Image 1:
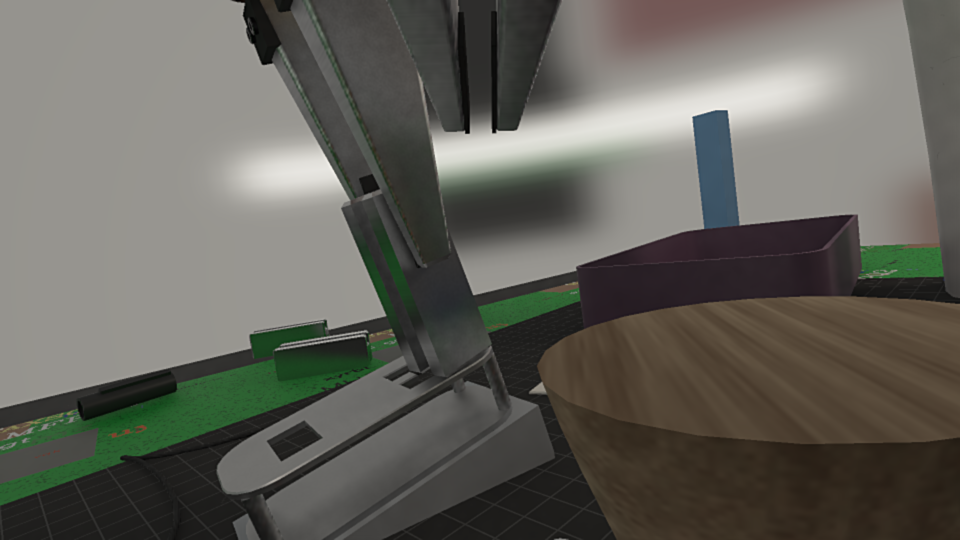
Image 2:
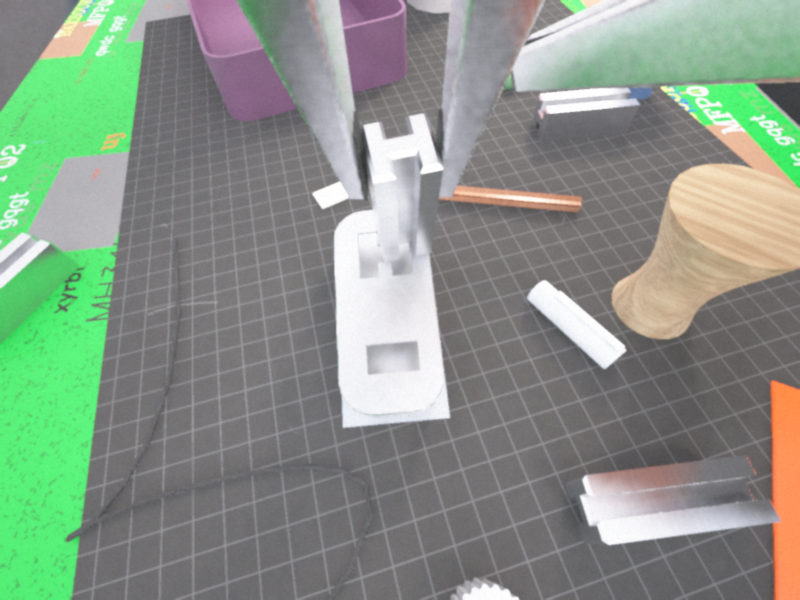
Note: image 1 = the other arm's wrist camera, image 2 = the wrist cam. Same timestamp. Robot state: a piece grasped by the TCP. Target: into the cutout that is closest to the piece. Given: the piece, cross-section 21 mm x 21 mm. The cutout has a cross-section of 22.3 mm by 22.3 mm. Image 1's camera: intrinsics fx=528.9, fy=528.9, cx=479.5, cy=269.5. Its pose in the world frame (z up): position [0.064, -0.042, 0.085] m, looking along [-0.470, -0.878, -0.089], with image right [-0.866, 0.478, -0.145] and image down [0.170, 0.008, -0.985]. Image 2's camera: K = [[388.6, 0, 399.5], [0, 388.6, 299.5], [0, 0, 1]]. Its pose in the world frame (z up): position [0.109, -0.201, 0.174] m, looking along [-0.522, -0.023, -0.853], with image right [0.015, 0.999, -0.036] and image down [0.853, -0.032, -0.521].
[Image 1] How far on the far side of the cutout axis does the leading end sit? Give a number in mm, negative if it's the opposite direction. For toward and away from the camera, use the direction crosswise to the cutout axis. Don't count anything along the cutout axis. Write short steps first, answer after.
Image 1: leading end at [451, 360], cutout at [424, 366]
Image 2: leading end at [402, 237], cutout at [384, 252]
Let g be the gap along the axis, d the offset away from image 1's camera, and s the offset to the right in image 1
s ≈ 9.3 mm
In image 1 it looks -1.5 mm out along the axis: 0.95 g + 0.33 d - 0.01 s = -1.5
In image 2 it looks 8.9 mm across the axis (right is positive): -0.91 d + 0.42 s = 8.9
Solving: g = 0.4 mm, d = -5.5 mm
Final answer: -5.5
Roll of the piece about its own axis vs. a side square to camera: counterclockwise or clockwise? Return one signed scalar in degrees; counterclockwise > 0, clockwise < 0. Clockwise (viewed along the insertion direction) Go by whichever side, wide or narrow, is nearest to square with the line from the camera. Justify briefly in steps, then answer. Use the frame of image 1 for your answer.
Across its leading end, its midline runs from [430, 374] to [471, 347]
Square to the camera, that would run from [425, 371] to [477, 349]
So it's rolled about 31° counterclockwise
Final answer: 31
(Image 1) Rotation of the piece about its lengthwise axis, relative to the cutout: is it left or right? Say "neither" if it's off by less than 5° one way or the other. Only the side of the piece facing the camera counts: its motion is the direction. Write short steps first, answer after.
Across its leading end, its midline runs from [430, 374] to [471, 347]
Matched to the cutout, that would run from [428, 374] to [473, 347]
So it's rolled about 8° right
Final answer: Right
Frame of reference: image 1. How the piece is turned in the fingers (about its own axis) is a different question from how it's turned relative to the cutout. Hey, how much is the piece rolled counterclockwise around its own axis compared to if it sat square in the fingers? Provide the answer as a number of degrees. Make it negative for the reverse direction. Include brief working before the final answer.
Across its leading end, its midline runs from [430, 374] to [471, 347]
Square in the fingers, that would run from [427, 373] to [474, 347]
So it's rolled about 12° counterclockwise
Final answer: 12
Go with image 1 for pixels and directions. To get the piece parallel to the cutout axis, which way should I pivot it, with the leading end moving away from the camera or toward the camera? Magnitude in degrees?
1° toward
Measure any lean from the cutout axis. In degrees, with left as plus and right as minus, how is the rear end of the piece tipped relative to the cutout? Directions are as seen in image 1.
+2°
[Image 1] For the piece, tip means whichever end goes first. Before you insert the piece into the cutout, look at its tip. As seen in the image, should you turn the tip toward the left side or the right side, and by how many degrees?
The left side, 2 degrees
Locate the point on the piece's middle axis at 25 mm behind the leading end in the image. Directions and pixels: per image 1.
[424, 293]
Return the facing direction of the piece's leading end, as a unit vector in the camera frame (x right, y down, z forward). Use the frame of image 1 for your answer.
[0.34, 0.92, 0.21]
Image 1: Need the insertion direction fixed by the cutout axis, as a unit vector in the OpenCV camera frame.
[0.32, 0.93, 0.20]
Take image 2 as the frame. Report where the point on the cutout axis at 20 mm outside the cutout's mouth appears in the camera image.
[381, 229]
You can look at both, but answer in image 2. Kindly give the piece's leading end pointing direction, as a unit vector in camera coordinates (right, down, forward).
[0.02, 0.30, 0.95]
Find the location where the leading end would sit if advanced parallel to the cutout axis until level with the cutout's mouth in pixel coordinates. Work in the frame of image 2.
[402, 237]
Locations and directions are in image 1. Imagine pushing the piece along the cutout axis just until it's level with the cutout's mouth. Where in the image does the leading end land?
[451, 361]
